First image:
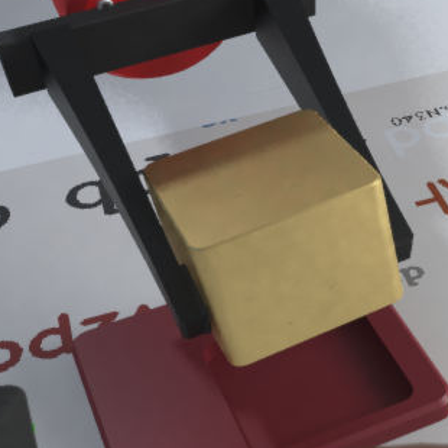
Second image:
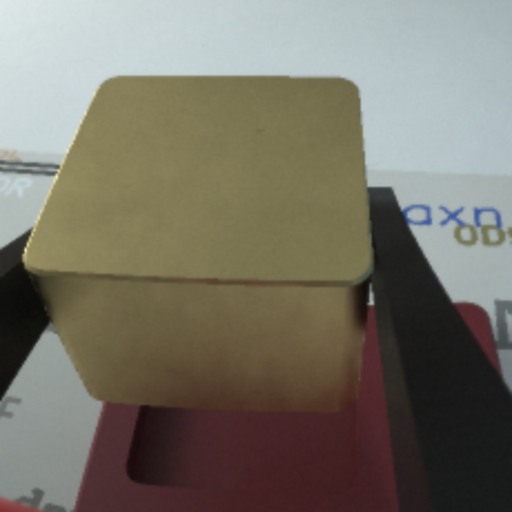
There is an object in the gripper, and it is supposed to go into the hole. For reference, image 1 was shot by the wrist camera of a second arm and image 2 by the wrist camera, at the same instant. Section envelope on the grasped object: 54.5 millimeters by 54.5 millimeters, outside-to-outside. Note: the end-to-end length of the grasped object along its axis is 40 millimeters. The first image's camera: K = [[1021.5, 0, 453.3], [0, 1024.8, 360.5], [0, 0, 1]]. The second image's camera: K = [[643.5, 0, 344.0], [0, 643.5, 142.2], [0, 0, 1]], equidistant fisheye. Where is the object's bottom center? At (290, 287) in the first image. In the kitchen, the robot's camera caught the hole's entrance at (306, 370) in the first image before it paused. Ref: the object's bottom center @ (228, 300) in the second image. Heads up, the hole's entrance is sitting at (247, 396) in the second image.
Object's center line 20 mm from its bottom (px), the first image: (274, 232)
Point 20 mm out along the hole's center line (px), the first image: (297, 325)
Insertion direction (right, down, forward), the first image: [0.03, 0.70, 0.71]
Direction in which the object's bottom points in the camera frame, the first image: [0.12, 0.75, 0.65]
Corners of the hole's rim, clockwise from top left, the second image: (163, 315), (354, 317), (358, 493), (121, 482)
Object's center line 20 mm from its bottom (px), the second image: (219, 237)
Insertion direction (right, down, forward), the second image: [0.01, 0.84, 0.54]
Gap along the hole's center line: 36.1 mm
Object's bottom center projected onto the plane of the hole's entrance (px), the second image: (247, 396)
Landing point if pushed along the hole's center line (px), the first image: (306, 370)

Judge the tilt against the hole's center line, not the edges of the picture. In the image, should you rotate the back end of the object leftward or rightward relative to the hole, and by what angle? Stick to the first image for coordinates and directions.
Rightward, 4°

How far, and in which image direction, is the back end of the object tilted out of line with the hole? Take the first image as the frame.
4° to the left

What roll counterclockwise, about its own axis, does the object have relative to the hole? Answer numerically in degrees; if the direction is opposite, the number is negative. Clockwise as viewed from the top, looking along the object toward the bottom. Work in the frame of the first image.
1

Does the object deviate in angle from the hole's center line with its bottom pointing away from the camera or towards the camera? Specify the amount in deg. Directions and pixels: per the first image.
Towards, 5°
